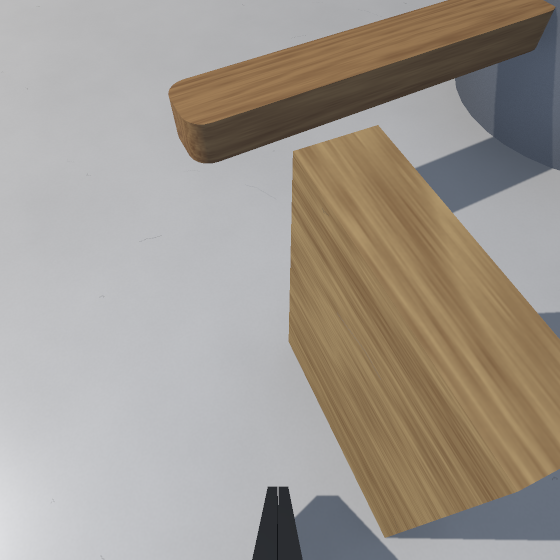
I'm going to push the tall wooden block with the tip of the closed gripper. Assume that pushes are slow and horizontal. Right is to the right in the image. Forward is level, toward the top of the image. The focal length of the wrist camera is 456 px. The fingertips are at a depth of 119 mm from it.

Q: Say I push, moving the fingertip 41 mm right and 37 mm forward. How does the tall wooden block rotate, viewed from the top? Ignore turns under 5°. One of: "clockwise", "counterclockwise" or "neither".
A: counterclockwise

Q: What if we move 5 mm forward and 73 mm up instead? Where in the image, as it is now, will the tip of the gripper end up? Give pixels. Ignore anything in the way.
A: (273, 386)
